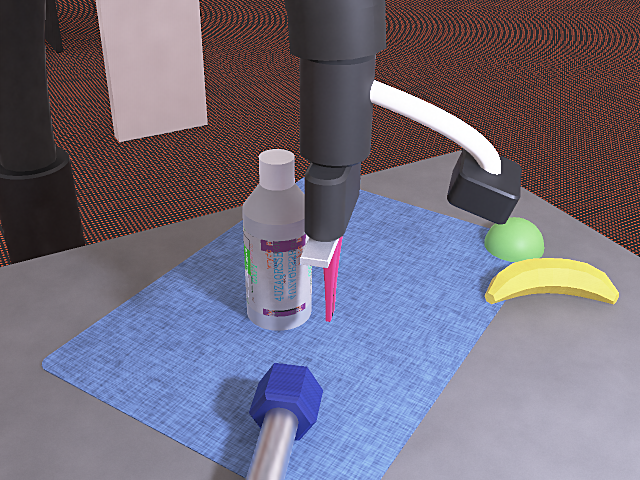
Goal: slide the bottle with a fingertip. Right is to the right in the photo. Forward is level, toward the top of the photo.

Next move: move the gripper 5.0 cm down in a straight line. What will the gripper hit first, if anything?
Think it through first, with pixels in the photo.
Path of the gripper's tip: (330, 316) to (328, 364)
Height above the table: 4.2 cm to -0.7 cm
After 4.2 cm, a finger hits the table at (327, 357).
Answer: The table
